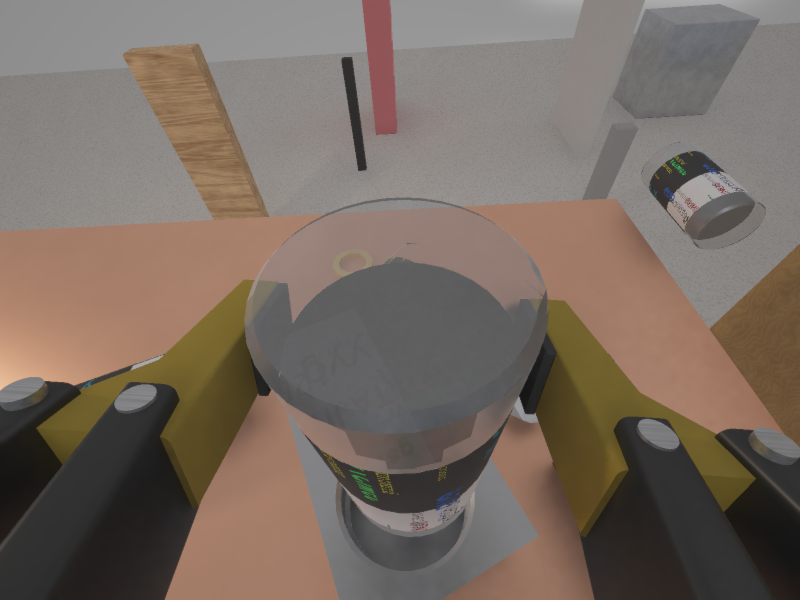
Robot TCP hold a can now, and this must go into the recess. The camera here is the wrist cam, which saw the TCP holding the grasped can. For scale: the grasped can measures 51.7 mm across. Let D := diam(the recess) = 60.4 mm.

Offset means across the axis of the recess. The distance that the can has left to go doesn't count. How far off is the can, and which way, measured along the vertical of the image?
3.5 mm toward the top

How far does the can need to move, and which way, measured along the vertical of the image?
3.5 mm toward the bottom

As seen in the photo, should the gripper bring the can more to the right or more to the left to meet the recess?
It should bring it more to the left.

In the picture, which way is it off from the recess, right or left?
right
